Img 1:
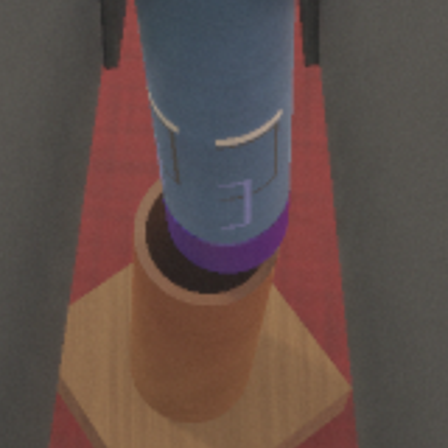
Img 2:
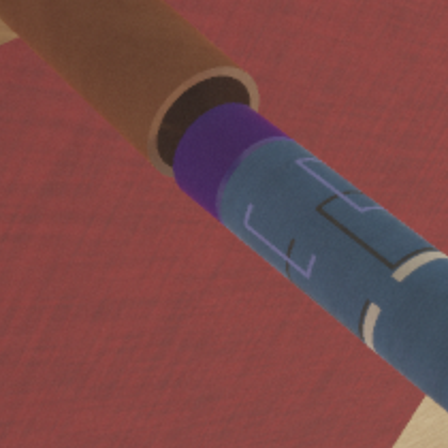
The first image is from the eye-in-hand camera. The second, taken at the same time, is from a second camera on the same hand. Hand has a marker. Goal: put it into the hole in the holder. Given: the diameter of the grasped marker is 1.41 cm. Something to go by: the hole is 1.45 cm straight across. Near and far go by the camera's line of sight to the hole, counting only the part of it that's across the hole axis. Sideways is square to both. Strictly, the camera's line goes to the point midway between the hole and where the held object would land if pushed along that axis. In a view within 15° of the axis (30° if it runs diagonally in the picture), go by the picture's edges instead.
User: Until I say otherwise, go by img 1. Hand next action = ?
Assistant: Tilt the marker's tail end 4° right and 2° farther from the camera, pivoting on its leading end. Move the marker 2.1 mm left and 1.6 mm closer to the camera. Then push it straight in.
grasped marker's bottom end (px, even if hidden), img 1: (227, 215)
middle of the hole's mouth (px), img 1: (207, 232)
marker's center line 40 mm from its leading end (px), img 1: (218, 64)
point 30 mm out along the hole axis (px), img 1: (222, 120)
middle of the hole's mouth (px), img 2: (205, 123)
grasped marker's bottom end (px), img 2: (214, 147)
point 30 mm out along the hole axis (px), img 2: (354, 261)
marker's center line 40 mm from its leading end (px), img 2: (424, 314)
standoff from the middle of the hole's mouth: 2.0 mm
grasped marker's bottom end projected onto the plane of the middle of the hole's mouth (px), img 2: (205, 139)
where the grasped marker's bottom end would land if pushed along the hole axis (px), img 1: (226, 222)
